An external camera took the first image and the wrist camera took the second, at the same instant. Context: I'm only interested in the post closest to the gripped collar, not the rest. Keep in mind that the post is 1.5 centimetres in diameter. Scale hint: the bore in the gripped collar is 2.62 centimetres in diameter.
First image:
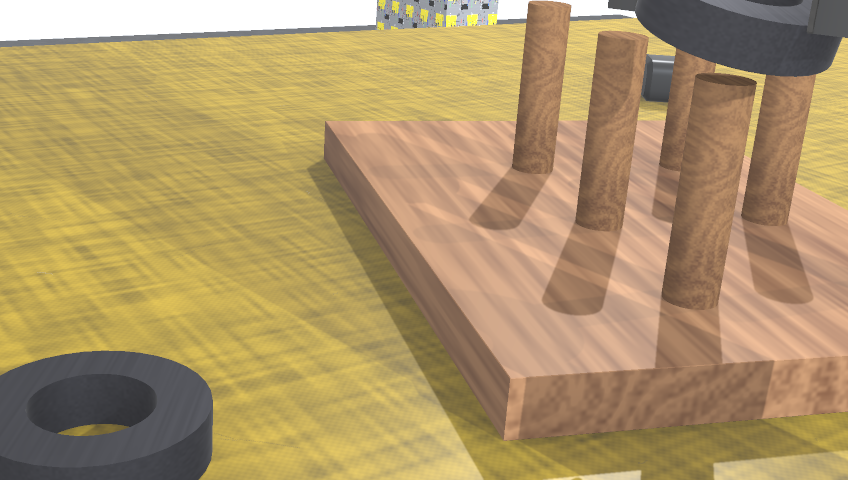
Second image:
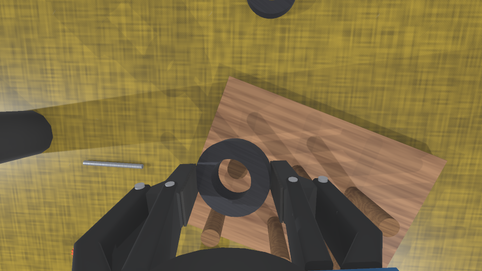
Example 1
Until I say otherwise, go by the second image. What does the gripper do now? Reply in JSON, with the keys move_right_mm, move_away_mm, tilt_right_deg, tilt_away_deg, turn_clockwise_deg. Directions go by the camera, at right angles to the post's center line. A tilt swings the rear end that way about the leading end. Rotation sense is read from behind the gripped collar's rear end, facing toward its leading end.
{"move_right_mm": 0.1, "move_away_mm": 0.4, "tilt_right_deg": 13, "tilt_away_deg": -1, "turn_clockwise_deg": 0}
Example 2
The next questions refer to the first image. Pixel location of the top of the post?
(725, 79)
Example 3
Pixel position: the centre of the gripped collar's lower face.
(732, 34)
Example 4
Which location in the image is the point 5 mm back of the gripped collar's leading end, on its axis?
(738, 14)
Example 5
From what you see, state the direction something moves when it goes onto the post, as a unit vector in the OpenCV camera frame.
[-0.07, 0.94, 0.35]
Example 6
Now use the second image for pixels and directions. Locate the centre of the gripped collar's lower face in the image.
(236, 173)
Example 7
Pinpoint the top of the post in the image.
(237, 169)
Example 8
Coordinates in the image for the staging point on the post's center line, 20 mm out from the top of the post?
(235, 179)
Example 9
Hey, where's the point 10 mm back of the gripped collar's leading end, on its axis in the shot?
(231, 178)
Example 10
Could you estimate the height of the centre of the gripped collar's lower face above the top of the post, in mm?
11.2
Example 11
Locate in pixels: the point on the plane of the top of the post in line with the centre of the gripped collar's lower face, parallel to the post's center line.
(237, 168)
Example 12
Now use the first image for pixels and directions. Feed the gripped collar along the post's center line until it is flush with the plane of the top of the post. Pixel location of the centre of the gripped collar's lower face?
(724, 79)
